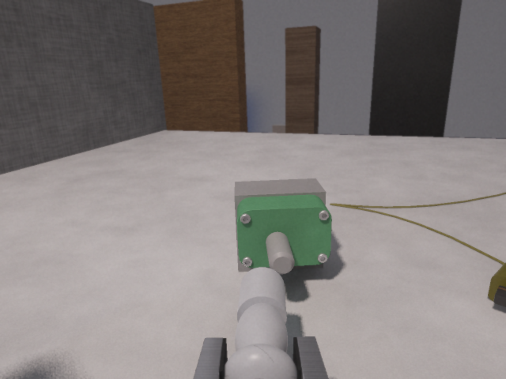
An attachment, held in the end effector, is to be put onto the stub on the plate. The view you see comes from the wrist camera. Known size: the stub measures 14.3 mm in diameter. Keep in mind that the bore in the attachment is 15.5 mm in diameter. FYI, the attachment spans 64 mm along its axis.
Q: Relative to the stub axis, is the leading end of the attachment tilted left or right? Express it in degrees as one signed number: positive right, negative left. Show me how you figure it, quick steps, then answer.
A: Leading end at (262, 285)
50 mm back along its center line: (260, 362)
If it were straight, that would be at (271, 361)
The difference has a component of 10.3 px left
At about 2.65 px/mm, that's 10.3 / 2.65 = 3.9 mm
Its tail end leans asin(3.9 / 50) = 4° that way, so its leading end points right
So: 4

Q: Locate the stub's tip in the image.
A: (282, 264)

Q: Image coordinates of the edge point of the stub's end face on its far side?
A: (283, 272)

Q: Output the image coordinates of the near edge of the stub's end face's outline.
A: (280, 256)

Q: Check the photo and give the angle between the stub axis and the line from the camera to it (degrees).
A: 31 degrees

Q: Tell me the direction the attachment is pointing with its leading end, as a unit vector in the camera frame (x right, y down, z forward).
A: [0.04, -0.32, 0.95]

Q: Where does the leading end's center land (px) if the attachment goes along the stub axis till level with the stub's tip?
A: (260, 269)
